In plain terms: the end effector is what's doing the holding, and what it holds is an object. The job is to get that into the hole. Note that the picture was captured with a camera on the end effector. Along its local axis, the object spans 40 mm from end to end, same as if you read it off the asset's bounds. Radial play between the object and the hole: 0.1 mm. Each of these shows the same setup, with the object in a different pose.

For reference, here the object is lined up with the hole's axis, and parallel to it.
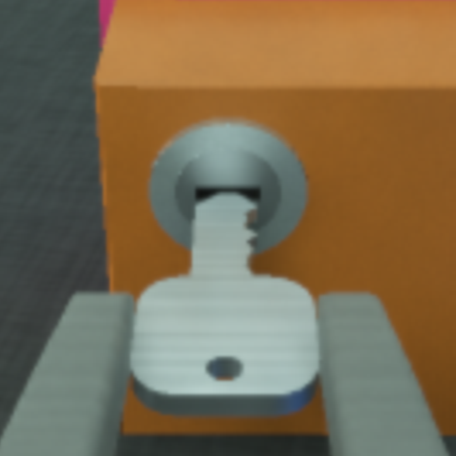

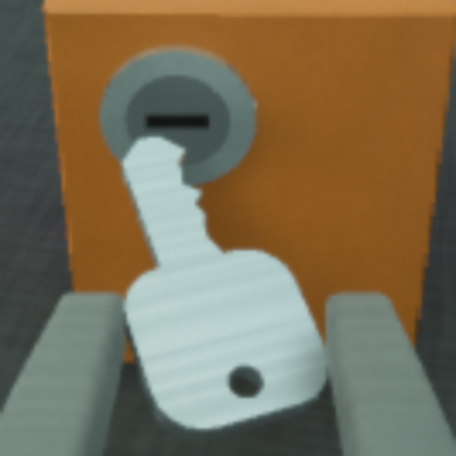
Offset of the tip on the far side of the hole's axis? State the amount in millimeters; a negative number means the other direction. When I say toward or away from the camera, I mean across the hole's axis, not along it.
-3.4

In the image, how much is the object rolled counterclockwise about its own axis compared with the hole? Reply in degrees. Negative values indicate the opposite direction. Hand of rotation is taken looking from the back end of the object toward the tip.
-5

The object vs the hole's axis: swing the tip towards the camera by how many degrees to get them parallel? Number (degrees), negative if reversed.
-19

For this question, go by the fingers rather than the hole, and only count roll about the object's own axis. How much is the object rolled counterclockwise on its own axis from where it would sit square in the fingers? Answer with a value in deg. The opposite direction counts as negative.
-9

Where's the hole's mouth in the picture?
[177, 121]

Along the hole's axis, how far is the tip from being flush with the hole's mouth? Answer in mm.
11.9 mm

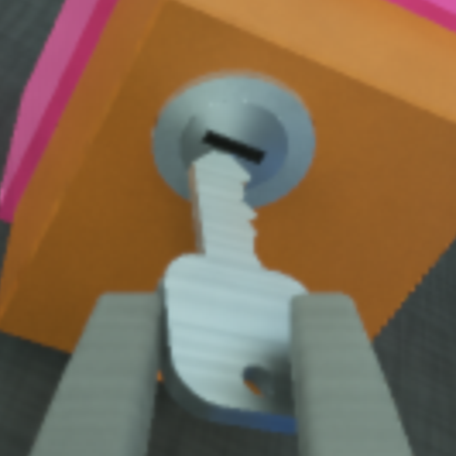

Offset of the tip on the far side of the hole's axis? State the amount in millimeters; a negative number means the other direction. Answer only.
0.1

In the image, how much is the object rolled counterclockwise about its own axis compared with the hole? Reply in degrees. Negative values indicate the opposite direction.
2

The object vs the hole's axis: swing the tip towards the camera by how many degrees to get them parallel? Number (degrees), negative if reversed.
-9

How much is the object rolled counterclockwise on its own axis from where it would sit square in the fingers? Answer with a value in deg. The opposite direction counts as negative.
-26

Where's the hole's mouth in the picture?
[234, 147]

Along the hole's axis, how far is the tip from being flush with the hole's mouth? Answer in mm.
2.3 mm

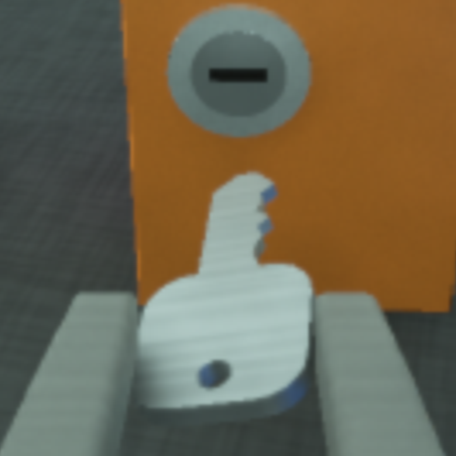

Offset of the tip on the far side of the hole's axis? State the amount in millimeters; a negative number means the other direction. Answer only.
3.3

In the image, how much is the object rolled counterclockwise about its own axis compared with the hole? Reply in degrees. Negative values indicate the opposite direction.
16

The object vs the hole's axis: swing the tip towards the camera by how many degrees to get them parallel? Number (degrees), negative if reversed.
-5

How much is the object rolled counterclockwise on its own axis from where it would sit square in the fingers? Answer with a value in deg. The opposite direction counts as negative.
17

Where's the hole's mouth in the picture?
[238, 75]

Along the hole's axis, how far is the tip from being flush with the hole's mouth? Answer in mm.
23.6 mm

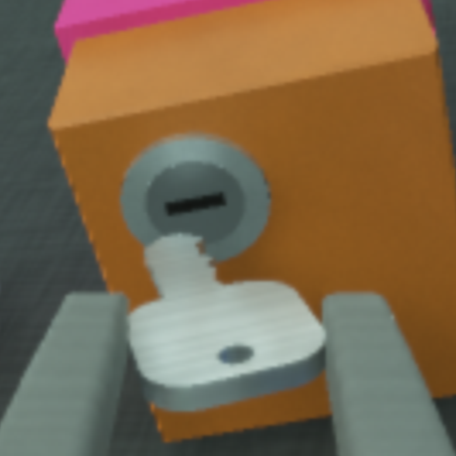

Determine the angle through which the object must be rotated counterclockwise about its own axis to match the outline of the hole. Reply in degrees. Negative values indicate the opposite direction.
8

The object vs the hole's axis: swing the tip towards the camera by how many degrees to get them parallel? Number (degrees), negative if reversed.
14

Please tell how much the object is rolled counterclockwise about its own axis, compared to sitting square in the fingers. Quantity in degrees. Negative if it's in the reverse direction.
6

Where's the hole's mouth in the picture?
[195, 204]

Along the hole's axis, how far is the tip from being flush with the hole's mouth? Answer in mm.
9.9 mm

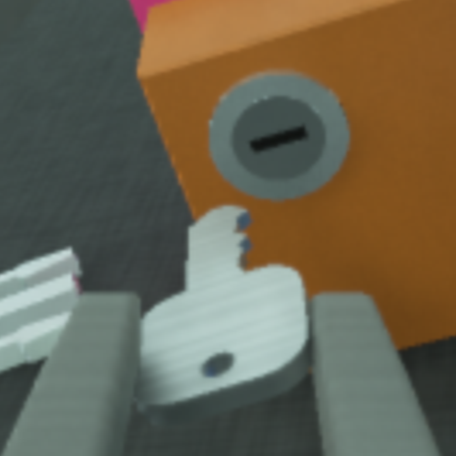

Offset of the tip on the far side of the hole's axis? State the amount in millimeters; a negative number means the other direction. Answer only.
0.2

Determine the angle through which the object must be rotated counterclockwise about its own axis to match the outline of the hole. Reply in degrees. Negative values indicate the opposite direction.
-2

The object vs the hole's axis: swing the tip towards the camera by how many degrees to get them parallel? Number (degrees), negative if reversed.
2

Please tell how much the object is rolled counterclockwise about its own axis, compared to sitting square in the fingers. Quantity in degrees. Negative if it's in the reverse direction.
20

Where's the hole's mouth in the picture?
[278, 139]

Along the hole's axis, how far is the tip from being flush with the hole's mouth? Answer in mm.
21.4 mm
